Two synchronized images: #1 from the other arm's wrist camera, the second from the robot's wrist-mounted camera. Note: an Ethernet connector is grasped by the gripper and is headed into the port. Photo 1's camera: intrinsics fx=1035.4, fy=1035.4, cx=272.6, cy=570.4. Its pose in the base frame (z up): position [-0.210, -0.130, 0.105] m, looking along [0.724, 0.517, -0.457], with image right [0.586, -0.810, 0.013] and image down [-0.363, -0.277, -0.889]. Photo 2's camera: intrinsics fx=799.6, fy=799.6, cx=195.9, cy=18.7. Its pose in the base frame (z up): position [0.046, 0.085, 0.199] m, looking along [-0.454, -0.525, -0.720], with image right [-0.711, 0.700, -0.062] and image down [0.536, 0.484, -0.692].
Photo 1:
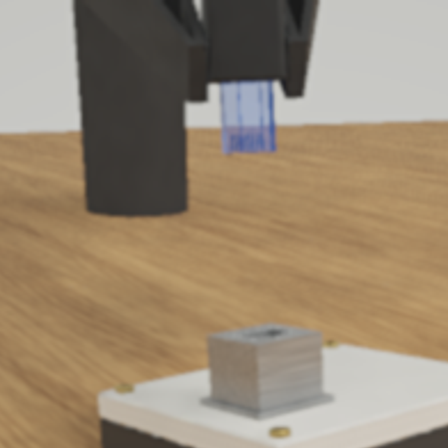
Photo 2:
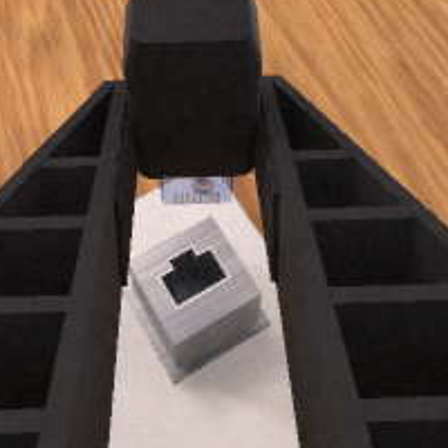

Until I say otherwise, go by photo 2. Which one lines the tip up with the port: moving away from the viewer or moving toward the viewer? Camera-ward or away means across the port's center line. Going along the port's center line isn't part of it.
Away
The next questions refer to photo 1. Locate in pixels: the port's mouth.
[263, 333]
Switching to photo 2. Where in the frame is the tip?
[196, 186]
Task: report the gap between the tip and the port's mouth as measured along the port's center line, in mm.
42.2
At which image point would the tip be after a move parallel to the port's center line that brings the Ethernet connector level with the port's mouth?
[199, 281]
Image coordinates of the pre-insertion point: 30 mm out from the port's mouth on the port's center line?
[190, 213]
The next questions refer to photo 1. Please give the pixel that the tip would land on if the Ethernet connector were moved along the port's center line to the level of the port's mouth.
[258, 333]
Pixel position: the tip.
[249, 152]
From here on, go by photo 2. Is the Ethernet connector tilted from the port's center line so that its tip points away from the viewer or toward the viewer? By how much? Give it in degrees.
0.0°
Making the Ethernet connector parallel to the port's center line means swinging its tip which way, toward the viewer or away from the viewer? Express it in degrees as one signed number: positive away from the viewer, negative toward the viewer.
0.0
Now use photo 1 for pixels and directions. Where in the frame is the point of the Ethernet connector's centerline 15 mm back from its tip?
[245, 82]
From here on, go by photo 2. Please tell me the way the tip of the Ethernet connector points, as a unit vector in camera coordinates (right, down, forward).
[0.02, 0.63, 0.77]
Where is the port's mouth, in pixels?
[193, 277]
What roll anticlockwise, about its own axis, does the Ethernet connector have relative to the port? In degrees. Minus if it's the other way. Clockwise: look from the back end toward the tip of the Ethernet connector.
-28.9
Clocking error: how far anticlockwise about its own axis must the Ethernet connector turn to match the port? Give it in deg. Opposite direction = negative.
+28.9
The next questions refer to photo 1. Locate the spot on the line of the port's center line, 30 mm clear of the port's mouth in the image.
[257, 207]
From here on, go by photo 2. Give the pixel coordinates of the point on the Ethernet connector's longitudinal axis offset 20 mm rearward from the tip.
[194, 124]
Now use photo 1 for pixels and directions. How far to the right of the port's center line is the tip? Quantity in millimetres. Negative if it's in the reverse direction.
-1.4
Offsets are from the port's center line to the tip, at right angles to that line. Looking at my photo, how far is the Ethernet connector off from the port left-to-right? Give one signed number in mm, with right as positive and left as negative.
-1.4 mm
